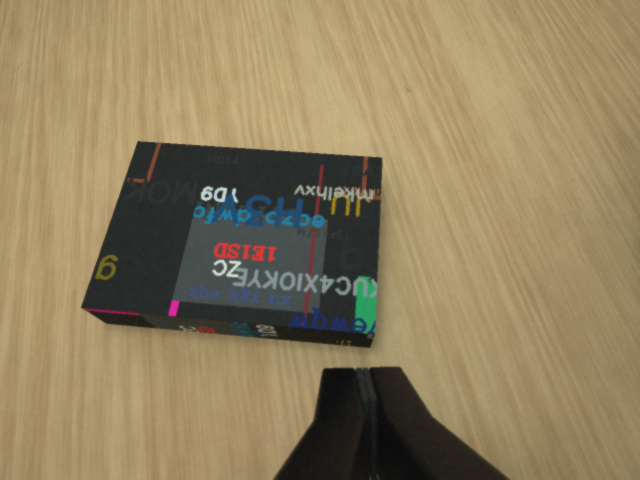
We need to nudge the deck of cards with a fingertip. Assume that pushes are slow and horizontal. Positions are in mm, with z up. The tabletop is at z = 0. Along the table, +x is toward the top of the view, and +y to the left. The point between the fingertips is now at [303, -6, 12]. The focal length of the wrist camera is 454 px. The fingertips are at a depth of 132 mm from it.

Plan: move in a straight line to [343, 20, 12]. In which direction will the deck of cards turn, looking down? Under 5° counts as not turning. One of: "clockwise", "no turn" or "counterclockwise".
counterclockwise

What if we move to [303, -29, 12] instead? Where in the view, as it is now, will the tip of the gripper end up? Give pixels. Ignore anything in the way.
[443, 402]
